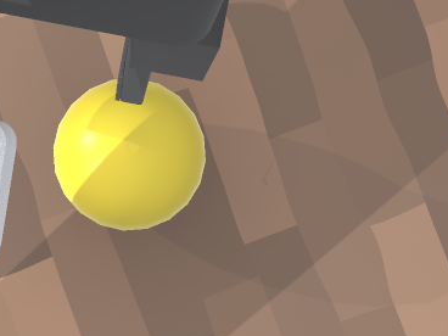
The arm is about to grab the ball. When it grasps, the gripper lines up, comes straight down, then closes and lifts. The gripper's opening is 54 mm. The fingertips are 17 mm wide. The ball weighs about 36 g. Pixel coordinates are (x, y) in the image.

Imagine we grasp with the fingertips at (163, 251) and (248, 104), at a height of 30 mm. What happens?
A finger catches its edge, and pushes it aside.
